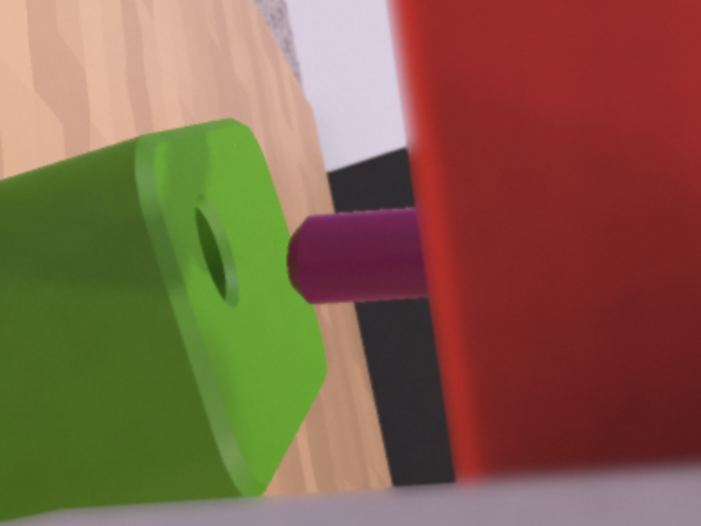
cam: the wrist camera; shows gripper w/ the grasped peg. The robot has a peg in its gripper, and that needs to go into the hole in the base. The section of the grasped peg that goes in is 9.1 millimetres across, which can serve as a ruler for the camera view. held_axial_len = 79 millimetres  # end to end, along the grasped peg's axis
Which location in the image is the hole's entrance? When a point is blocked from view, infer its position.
(217, 250)
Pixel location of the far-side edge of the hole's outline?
(228, 247)
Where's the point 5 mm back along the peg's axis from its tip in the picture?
(345, 257)
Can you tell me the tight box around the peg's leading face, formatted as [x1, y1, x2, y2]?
[286, 231, 306, 289]
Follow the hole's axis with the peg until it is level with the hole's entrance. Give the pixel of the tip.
(204, 291)
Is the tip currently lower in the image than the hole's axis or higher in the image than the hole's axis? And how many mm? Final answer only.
Lower, 3.6 mm
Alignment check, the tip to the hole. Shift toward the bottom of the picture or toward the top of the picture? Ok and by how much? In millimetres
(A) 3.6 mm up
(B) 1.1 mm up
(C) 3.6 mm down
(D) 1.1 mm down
A
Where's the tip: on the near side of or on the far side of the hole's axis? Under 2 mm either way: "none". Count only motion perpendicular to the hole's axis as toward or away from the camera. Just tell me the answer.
Near side
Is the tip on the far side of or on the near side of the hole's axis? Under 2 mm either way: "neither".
Near side
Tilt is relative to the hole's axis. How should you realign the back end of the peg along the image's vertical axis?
Tilt it up
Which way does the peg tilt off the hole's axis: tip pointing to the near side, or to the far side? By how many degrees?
Far side, 10°
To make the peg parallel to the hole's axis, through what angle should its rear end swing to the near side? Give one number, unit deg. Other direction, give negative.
-10
